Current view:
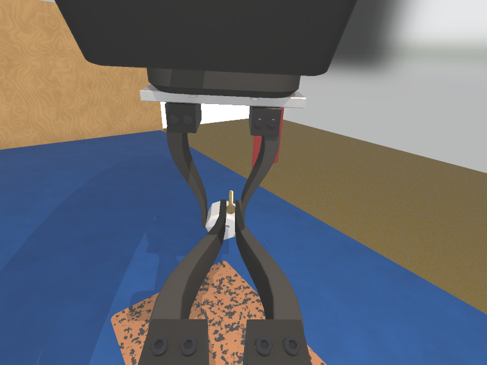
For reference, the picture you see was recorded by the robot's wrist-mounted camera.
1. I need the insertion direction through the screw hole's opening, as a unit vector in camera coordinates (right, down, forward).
[-0.03, -0.48, 0.87]
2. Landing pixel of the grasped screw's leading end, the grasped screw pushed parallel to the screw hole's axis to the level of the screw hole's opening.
(231, 190)
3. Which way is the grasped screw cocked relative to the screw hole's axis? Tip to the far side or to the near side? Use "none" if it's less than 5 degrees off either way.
none
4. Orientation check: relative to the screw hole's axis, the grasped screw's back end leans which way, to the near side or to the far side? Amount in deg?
0 degrees
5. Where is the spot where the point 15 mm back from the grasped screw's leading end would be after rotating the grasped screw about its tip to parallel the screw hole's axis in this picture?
(230, 204)
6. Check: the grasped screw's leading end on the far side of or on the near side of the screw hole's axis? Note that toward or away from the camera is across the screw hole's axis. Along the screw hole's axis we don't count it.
Near side
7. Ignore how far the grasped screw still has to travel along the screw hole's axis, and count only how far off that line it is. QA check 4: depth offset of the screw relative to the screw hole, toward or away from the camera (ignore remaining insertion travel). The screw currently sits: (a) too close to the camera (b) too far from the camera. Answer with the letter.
a
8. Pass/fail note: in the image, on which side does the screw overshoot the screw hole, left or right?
Right
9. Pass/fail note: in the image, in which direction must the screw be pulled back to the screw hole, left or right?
Left
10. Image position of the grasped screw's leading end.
(231, 192)
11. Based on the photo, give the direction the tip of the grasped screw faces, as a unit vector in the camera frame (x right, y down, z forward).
[-0.03, -0.48, 0.87]
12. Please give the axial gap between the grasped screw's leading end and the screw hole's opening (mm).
2
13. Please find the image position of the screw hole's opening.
(227, 226)
